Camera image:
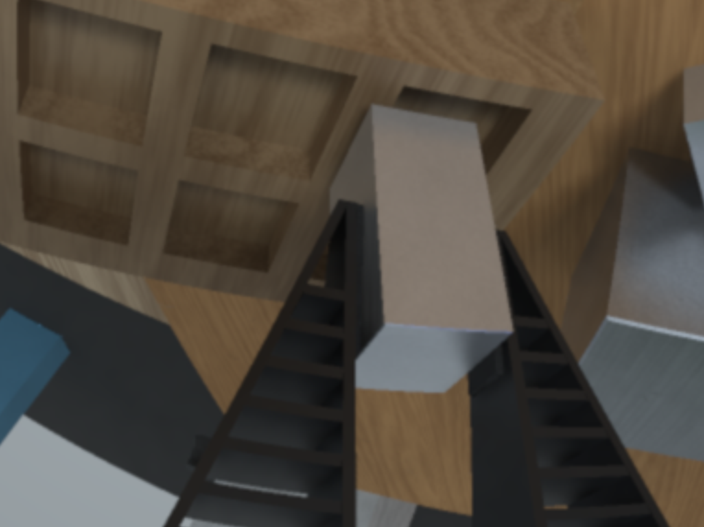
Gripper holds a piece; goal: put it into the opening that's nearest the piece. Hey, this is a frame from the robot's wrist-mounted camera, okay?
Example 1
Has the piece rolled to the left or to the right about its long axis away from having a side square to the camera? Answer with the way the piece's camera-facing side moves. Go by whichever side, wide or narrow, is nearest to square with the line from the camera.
right
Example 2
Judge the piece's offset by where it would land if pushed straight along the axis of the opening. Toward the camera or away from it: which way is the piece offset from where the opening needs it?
Toward
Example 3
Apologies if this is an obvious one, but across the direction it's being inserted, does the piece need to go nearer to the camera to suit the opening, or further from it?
further
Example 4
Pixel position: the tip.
x=399, y=157
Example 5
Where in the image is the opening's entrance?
x=437, y=151
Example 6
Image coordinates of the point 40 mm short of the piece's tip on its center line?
x=416, y=350
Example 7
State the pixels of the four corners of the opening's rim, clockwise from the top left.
x=403, y=85, x=532, y=109, x=465, y=205, x=349, y=188
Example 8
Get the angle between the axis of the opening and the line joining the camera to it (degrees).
52.1°
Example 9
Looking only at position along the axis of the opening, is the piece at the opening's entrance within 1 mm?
no
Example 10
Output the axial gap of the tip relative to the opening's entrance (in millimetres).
3 mm
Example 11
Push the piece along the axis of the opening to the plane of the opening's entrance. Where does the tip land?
x=398, y=145
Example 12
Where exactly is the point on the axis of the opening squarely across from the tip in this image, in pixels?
x=439, y=163
